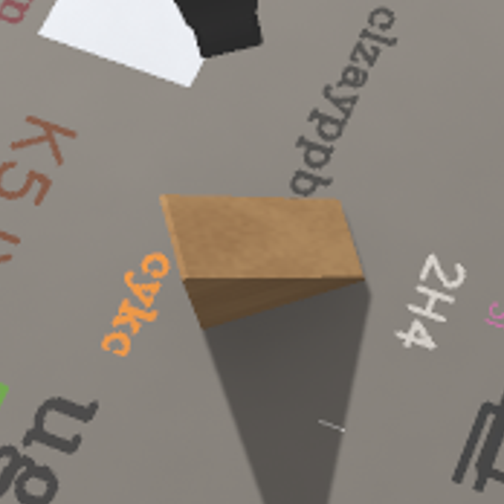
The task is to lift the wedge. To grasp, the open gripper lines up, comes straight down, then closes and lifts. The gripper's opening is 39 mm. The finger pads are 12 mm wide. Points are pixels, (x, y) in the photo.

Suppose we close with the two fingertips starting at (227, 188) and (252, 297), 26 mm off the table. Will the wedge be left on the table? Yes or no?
No
